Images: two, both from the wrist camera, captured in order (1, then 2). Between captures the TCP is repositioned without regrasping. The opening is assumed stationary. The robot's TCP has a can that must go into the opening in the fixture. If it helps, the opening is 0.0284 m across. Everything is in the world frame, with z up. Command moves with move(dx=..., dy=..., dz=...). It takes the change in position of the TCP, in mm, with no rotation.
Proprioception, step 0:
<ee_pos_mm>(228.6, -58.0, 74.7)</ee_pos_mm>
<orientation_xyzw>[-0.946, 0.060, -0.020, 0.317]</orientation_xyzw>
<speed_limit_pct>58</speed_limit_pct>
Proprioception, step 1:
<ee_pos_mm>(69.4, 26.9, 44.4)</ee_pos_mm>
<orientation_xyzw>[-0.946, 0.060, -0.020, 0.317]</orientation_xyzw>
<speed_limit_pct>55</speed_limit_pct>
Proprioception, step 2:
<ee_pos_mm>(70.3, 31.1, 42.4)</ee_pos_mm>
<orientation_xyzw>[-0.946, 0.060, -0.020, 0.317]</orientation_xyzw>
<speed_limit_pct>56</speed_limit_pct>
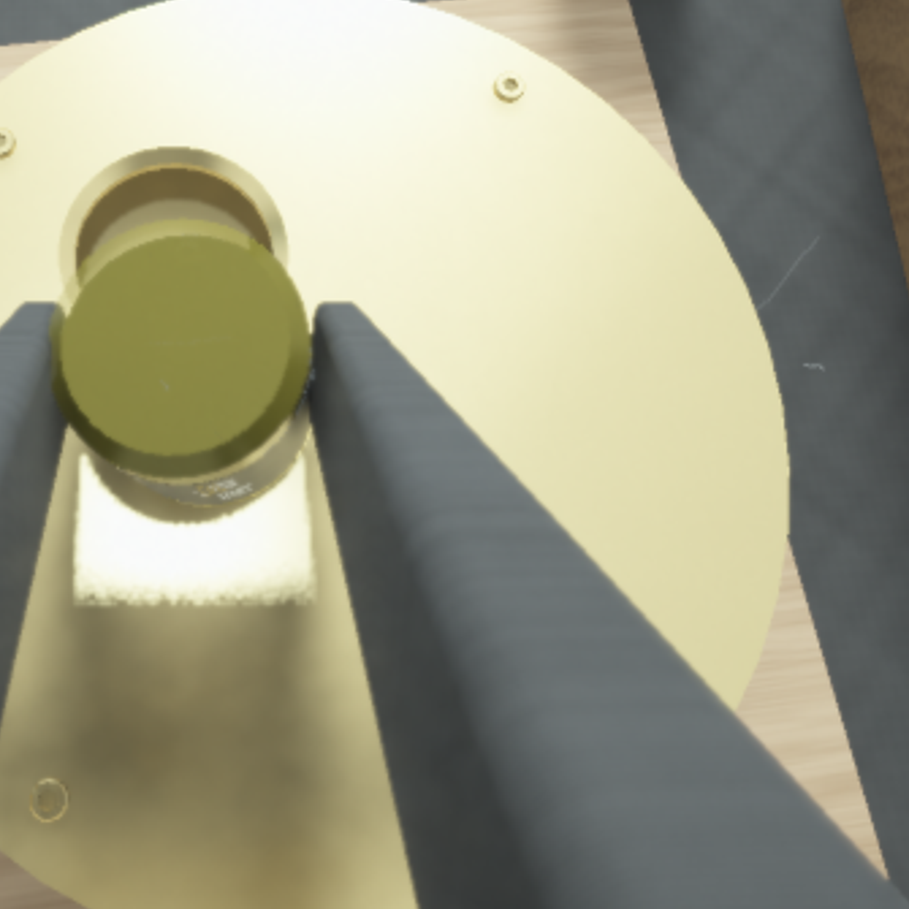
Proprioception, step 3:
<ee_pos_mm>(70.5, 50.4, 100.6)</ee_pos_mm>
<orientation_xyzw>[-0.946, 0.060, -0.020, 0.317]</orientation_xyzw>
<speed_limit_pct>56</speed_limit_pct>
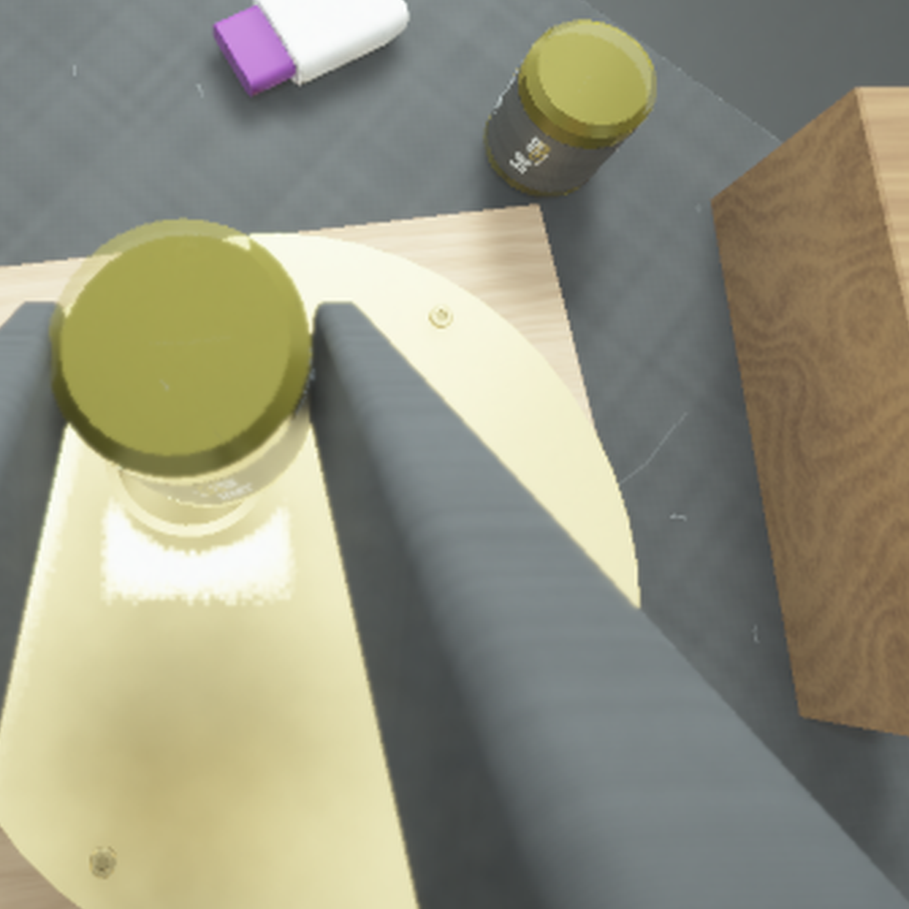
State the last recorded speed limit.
56%
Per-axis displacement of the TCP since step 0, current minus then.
(-158.1, 108.4, 25.9)
